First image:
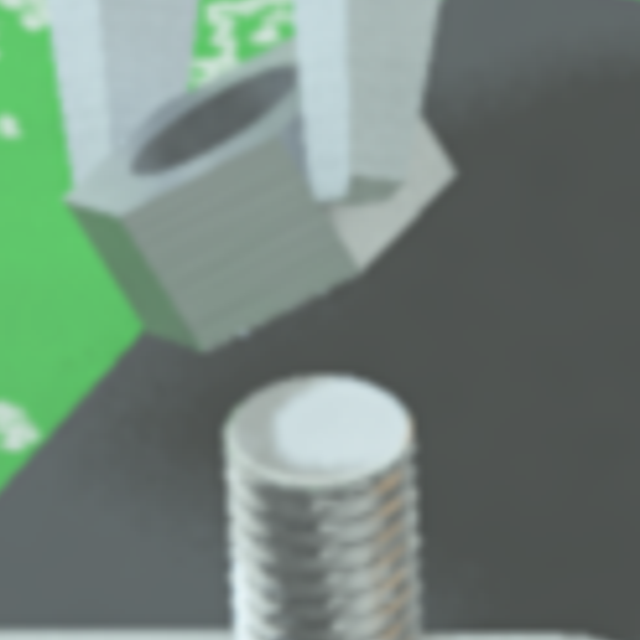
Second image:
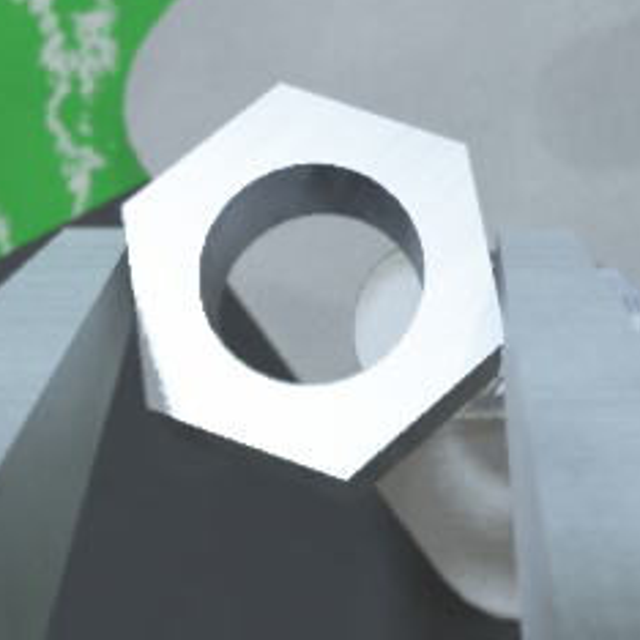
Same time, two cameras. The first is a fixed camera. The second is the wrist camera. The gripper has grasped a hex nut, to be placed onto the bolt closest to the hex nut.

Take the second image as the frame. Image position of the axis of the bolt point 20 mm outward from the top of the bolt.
(293, 317)
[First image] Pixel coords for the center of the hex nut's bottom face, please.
(301, 256)
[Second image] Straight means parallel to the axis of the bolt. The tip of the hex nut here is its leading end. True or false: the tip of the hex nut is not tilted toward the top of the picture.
True
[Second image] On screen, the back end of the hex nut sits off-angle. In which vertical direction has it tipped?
Up
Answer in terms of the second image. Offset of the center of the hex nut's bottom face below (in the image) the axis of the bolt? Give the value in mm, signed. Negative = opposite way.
-0.4
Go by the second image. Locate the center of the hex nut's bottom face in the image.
(321, 314)
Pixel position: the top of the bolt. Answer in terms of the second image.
(422, 326)
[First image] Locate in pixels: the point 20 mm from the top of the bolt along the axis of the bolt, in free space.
(308, 228)
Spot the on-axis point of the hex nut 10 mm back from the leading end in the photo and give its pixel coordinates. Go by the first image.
(238, 156)
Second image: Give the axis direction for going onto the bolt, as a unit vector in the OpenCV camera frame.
[0.51, 0.21, 0.84]
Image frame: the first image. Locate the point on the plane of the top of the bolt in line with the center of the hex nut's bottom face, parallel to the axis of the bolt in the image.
(309, 425)
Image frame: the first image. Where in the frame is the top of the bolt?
(318, 427)
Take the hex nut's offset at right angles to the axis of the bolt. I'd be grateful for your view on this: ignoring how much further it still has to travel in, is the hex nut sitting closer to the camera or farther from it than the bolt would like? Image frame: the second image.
closer
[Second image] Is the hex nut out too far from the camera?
No
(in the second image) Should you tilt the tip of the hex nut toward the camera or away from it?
toward
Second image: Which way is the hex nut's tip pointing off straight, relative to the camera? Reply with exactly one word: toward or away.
away
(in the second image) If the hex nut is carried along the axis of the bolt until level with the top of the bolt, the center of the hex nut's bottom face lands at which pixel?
(429, 322)
